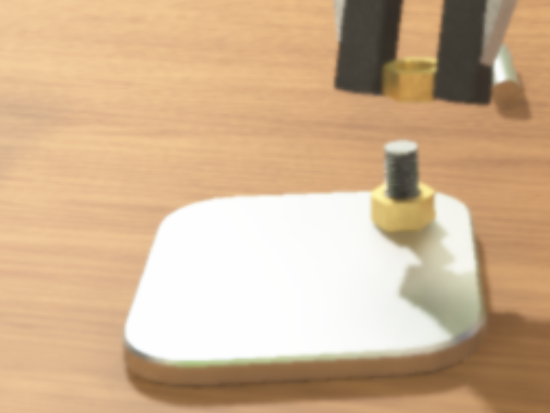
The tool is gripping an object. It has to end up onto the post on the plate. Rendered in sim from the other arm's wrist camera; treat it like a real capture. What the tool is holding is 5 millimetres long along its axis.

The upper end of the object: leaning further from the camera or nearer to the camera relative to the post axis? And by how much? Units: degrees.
Further, 2°
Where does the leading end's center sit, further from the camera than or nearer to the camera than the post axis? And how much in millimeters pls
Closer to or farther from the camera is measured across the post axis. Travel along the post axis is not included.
Further, 1.6 mm
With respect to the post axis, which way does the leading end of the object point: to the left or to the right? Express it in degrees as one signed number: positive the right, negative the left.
-1
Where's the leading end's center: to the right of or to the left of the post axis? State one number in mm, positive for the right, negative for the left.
2.8
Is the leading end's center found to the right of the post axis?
Yes
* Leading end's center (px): (416, 95)
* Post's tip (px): (401, 146)
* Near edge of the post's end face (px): (401, 152)
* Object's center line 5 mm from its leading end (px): (415, 66)
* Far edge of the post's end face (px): (400, 140)
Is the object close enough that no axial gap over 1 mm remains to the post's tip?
No
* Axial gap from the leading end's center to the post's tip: 8.4 mm
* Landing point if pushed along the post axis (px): (417, 142)
